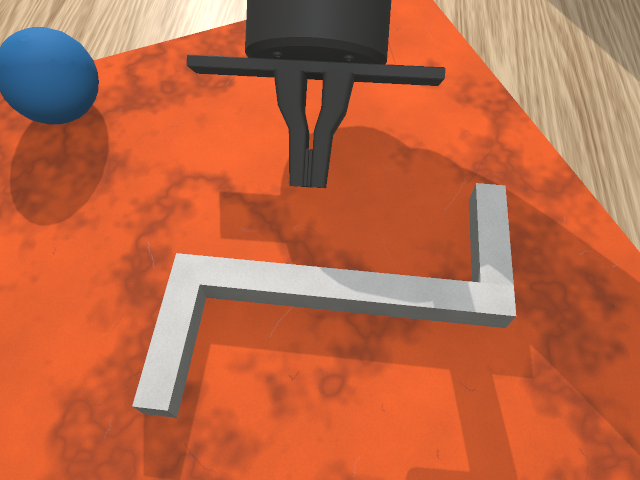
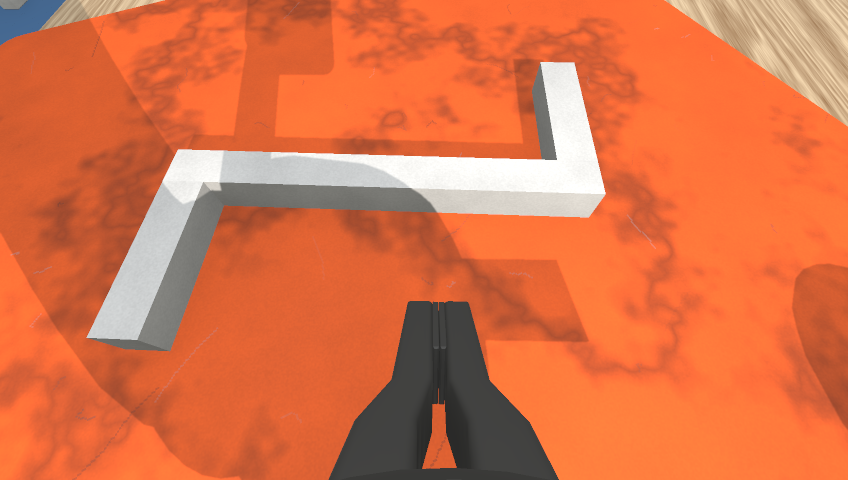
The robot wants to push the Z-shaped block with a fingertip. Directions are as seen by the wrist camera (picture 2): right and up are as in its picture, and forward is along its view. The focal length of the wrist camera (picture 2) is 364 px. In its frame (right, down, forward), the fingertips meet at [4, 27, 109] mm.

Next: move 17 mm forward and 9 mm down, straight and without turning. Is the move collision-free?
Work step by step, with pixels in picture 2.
Path of the gripper's tip: [437, 328] to [436, 343]
Height above the table: 10 mm to -9 mm
After 3 mm, a finger hits the table at [461, 355].
Answer: No

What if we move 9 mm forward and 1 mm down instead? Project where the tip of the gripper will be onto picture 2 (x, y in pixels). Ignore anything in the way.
[436, 324]
